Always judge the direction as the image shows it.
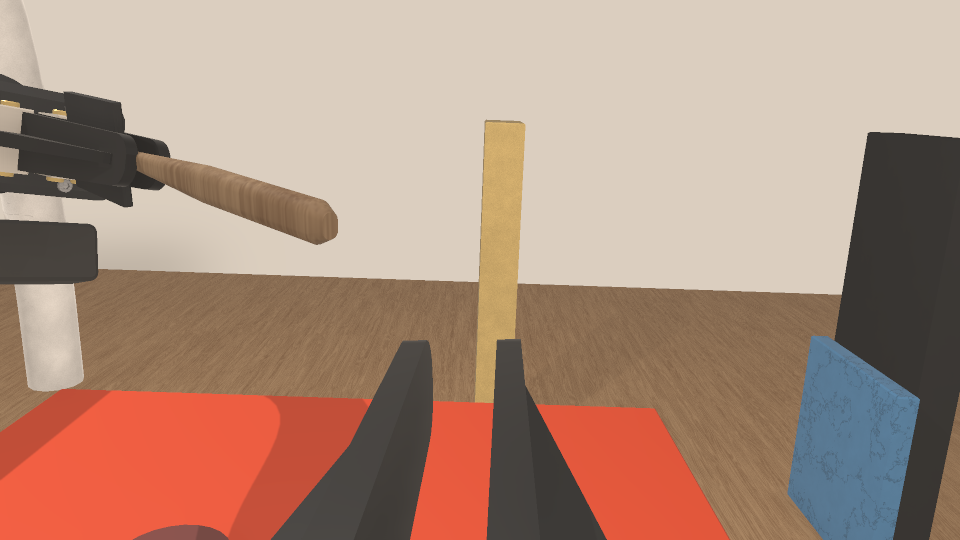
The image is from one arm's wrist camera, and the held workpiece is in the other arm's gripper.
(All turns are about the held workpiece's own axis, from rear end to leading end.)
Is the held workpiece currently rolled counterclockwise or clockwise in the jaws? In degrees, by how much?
14° counterclockwise
